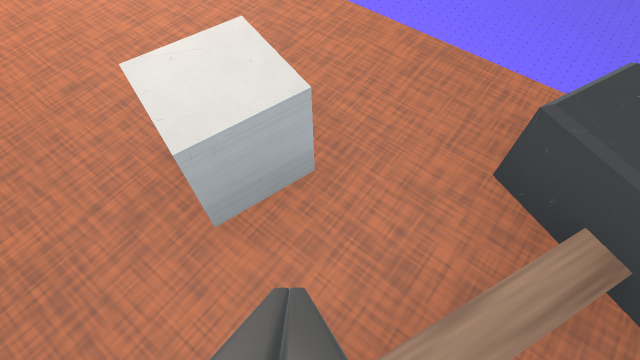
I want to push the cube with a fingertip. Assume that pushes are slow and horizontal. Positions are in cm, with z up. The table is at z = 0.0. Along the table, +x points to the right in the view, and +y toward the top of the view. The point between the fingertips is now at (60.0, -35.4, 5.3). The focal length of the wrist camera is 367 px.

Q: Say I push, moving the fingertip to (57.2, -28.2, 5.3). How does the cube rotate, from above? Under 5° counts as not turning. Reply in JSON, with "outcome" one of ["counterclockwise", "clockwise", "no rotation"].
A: {"outcome": "no rotation"}

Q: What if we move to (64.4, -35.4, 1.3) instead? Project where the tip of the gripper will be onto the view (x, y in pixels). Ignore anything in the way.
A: (412, 323)
